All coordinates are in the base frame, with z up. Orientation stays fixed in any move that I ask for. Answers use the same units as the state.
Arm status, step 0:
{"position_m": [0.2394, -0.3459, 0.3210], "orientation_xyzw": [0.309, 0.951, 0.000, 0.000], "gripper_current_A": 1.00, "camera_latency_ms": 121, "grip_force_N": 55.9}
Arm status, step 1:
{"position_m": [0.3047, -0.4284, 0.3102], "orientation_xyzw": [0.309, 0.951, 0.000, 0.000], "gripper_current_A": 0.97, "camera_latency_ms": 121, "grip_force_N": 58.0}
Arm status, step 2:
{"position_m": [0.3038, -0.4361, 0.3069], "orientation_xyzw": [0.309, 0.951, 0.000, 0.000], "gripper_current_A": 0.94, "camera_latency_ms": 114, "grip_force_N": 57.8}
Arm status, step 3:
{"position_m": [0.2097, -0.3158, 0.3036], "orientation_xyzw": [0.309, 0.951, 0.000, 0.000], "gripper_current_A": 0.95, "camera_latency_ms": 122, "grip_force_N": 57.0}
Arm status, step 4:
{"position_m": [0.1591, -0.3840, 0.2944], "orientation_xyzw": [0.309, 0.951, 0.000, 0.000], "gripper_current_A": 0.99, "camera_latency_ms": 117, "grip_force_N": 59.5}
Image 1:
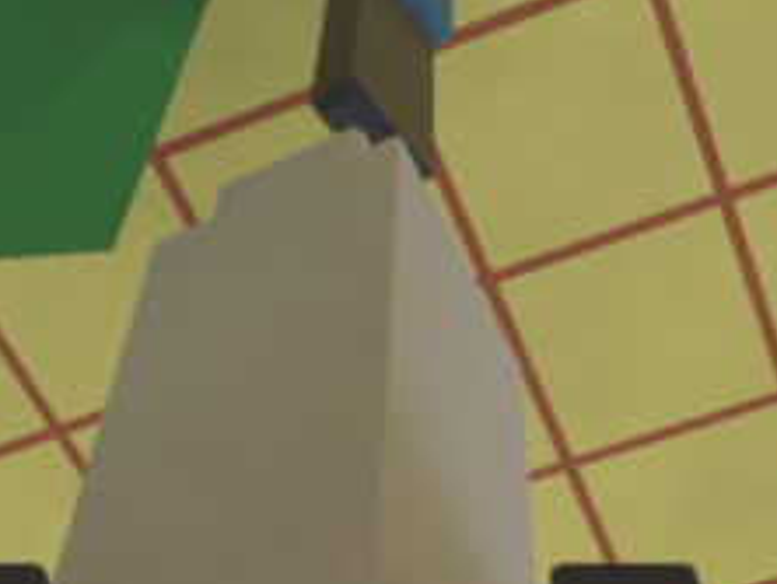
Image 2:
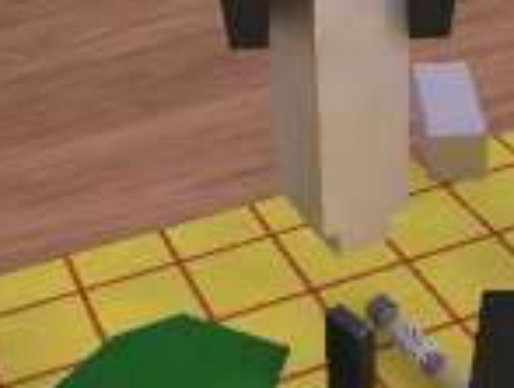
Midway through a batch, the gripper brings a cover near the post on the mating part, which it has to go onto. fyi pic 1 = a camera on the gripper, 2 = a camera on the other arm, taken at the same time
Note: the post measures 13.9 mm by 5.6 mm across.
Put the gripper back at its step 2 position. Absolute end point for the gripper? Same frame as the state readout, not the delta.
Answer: [0.3038, -0.4361, 0.3069]

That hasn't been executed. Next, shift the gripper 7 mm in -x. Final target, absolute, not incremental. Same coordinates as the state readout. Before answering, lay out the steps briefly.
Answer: Now at [0.1591, -0.3840, 0.2944]
Move by [-0.0070, 0.0000, 0.0000]
x: 0.1591 - 0.0070 = 0.1521
y: -0.3840 + 0.0000 = -0.3840
z: 0.2944 + 0.0000 = 0.2944
Final answer: [0.1521, -0.3840, 0.2944]
